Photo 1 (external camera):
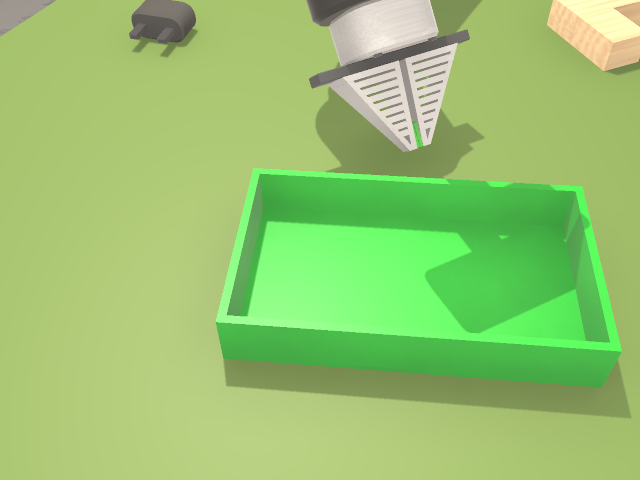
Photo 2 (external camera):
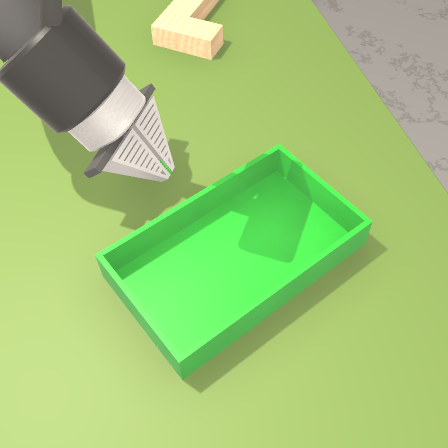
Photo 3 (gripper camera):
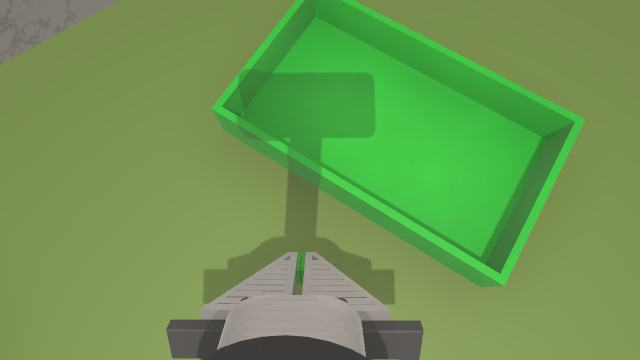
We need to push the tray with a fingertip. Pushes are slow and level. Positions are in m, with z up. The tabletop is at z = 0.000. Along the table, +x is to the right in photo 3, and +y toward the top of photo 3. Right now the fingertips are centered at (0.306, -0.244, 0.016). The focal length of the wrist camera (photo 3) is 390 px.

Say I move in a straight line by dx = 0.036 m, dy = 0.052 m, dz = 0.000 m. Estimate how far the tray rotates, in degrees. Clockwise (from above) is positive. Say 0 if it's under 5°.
0

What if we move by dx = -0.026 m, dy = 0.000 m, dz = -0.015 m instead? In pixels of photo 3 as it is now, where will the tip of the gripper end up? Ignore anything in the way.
(256, 261)

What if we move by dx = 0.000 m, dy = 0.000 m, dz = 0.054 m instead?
(295, 245)

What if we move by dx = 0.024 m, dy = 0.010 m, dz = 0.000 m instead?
(348, 240)

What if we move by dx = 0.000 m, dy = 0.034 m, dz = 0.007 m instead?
(302, 191)
